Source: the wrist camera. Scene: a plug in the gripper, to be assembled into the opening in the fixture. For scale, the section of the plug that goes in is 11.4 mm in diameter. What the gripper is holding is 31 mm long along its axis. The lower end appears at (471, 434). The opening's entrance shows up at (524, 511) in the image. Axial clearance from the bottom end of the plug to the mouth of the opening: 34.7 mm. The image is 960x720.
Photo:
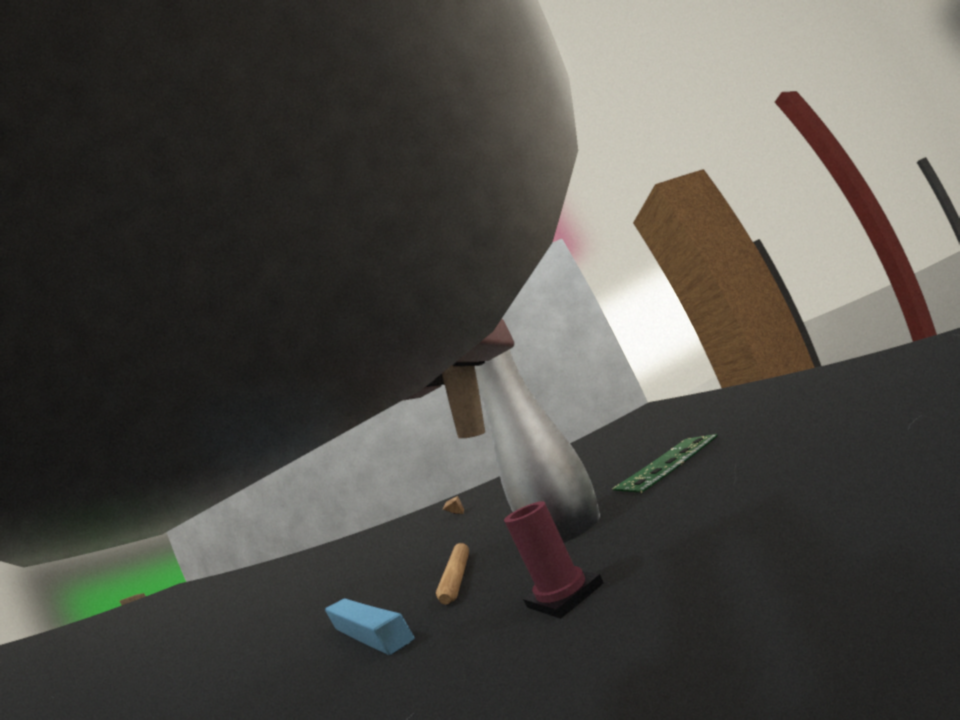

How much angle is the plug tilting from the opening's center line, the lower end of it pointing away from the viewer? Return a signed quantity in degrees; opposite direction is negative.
11

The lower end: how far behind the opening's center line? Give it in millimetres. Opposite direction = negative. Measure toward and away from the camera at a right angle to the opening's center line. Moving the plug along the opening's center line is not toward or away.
-7.2

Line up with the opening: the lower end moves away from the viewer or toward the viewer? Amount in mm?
7.2 mm away

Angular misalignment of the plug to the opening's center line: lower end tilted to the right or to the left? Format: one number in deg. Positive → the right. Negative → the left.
-13

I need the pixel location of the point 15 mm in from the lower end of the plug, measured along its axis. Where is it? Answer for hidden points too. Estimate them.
(463, 393)

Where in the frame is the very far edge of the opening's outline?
(522, 508)

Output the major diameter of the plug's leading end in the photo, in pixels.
28

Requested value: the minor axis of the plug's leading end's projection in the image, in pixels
5

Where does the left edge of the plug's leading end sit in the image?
(457, 437)

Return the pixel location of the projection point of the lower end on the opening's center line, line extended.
(486, 428)

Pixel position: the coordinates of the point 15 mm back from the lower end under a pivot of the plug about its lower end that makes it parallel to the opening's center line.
(454, 396)

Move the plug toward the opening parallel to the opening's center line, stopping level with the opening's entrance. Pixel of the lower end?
(512, 522)
